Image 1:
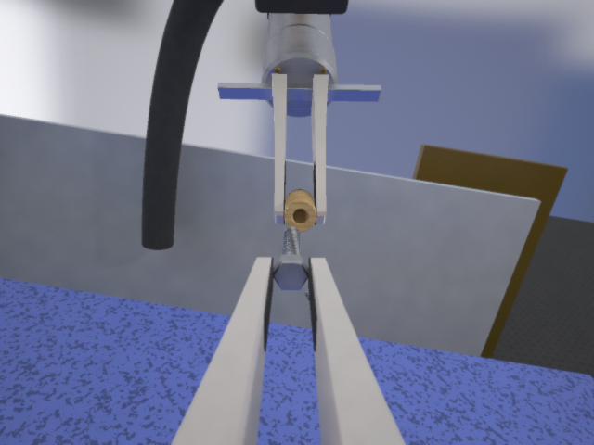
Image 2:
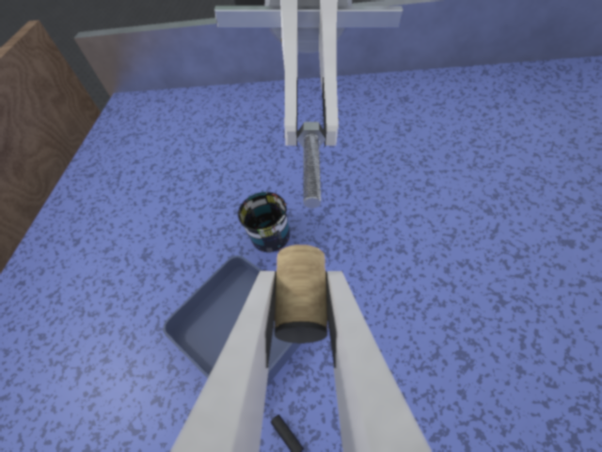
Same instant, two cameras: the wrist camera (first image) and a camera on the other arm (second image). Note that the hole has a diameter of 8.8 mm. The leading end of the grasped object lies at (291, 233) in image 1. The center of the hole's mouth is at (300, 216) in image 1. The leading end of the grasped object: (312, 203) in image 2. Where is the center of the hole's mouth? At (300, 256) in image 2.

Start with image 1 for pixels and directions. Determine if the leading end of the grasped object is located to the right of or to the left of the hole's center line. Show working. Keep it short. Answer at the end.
Tip at (291, 233), hole at (300, 216)
Gap along the axis ≈ 26.7 mm
Pushed straight in, it lands at (291, 218)
Its miss has a component of 8.5 px left
Scale that way ≈ 1.76 px/mm
Offset = 8.5 / 1.76 = 4.8 mm
Answer: left
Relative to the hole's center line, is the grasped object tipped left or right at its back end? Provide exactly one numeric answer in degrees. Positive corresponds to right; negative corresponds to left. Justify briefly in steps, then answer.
Tip at (291, 233)
30 mm back along its center line: (291, 258)
If it were straight, that would be at (291, 257)
The difference has a component of 0.5 px left
At about 2.38 px/mm, that's 0.5 / 2.38 = 0.2 mm
Its back end leans asin(0.2 / 30) = 0° that way
Answer: 0
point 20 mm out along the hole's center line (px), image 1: (301, 227)
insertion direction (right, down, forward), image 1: [-0.01, -0.30, 0.95]
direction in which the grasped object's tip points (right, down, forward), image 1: [0.00, -0.32, 0.95]
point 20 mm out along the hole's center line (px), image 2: (300, 214)
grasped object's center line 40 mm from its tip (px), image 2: (311, 139)
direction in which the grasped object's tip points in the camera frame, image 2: [-0.01, 0.82, -0.57]
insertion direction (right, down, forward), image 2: [0.00, 0.83, -0.56]
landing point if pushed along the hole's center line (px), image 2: (313, 257)
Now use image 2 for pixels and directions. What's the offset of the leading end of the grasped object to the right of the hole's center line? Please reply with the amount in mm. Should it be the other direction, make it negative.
+4.8
